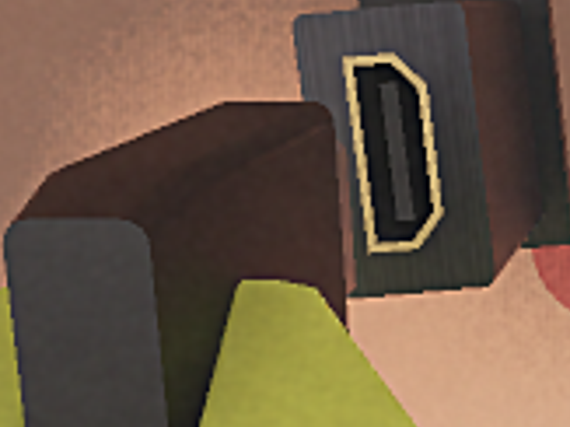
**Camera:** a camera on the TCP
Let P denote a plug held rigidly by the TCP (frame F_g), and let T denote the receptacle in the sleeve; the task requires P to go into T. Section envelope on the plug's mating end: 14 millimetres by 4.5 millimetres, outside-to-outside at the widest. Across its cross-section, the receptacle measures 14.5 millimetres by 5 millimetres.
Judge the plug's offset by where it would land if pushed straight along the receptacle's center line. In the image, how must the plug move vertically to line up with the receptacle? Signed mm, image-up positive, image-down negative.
+3 mm

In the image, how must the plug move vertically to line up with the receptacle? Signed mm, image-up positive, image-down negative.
+3 mm

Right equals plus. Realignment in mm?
2 mm

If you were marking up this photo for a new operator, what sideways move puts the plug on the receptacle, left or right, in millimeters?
Right, 2 mm

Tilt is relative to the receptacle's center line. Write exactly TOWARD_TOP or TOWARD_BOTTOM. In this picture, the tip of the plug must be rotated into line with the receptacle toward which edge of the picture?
TOWARD_BOTTOM

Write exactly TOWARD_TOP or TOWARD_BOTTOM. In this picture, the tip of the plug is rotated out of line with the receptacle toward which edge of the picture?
TOWARD_TOP

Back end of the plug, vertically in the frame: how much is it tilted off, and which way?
4°, down

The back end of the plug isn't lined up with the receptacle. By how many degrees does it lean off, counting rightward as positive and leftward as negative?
-3°

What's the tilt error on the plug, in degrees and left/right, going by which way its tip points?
3° right

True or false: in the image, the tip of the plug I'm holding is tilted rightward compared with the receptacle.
True

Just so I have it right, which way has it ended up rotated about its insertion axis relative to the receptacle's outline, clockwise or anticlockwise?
Clockwise

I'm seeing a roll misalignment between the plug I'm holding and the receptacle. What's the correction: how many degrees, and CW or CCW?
5° CCW

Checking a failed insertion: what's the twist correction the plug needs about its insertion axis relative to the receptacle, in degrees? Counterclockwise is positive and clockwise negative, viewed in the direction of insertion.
5°
